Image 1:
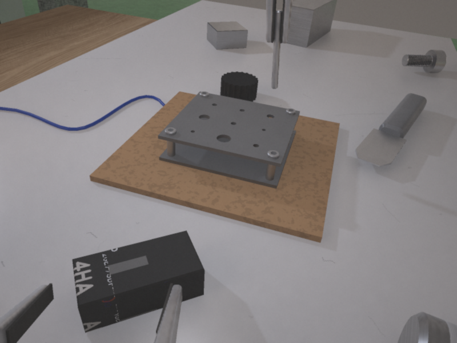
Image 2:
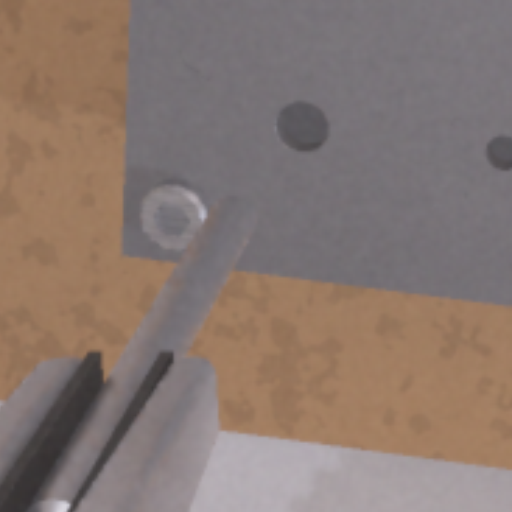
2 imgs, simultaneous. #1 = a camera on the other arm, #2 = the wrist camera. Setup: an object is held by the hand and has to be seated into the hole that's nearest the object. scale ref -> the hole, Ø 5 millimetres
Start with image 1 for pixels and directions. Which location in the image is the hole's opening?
(270, 116)
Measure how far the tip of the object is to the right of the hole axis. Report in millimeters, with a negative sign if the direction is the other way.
-0.2
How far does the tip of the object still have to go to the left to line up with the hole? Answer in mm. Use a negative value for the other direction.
-0.2
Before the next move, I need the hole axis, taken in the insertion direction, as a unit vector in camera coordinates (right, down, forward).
[-0.06, 0.80, 0.59]
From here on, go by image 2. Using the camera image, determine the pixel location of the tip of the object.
(234, 215)
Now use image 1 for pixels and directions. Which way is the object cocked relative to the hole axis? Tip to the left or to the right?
Right
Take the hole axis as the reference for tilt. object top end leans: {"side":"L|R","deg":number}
{"side":"L","deg":5}
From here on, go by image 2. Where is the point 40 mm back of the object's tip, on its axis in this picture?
(78, 487)
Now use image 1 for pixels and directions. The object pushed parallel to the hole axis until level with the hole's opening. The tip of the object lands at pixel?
(270, 116)
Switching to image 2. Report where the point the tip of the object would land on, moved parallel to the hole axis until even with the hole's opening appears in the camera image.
(303, 124)
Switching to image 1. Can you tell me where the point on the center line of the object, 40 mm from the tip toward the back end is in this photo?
(278, 20)
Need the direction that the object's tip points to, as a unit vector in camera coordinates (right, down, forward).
[0.02, 0.81, 0.58]
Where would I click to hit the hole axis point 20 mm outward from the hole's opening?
(274, 87)
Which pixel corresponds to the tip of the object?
(274, 88)
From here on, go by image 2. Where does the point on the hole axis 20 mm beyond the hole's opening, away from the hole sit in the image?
(231, 220)
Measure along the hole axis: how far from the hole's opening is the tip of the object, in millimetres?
19.6 mm
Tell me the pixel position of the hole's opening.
(301, 127)
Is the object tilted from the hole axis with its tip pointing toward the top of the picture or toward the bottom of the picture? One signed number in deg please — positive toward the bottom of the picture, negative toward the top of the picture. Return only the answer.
0
